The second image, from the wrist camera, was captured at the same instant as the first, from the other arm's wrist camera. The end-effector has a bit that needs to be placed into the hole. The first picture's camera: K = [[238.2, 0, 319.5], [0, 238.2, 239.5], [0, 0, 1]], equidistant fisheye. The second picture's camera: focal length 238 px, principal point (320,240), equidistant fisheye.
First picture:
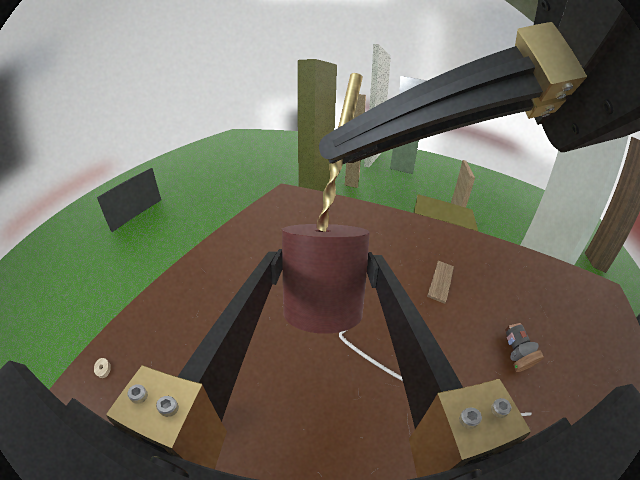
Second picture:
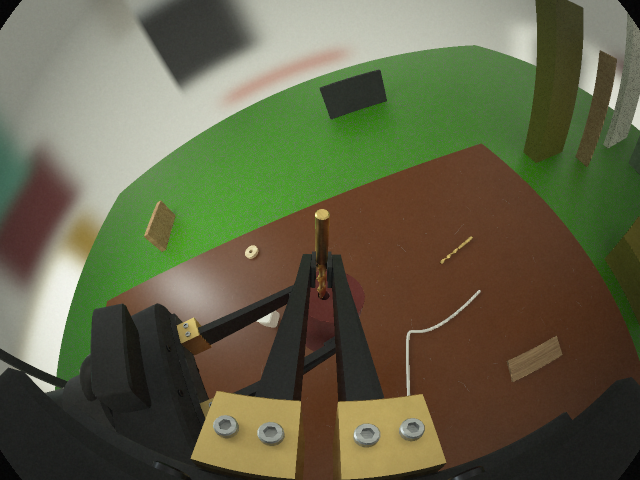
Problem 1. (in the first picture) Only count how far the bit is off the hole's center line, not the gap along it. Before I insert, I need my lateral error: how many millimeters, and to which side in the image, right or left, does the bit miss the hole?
1 mm, left
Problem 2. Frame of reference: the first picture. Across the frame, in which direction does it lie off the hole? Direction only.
left
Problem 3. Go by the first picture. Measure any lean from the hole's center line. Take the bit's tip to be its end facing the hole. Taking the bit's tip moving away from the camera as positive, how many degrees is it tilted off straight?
11°
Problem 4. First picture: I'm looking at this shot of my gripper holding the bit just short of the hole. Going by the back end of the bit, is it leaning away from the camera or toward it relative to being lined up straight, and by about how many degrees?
Toward the camera, 11°
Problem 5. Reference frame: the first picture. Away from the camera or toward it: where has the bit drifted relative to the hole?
Toward it
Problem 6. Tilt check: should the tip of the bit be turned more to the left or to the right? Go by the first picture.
right
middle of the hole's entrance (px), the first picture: (322,230)
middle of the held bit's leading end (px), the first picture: (321,229)
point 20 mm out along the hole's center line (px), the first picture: (323,191)
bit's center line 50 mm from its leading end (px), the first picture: (343,131)
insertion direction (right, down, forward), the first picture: [-0.03, 0.98, 0.19]
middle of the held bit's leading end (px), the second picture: (321,294)
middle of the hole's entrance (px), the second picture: (323,295)
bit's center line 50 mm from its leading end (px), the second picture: (321,253)
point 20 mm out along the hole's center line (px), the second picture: (325,275)
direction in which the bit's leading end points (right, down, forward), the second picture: [0.00, 0.60, 0.80]
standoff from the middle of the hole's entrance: 1 mm
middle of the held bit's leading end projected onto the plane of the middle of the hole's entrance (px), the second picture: (321,295)
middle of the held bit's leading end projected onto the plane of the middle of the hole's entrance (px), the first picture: (321,231)
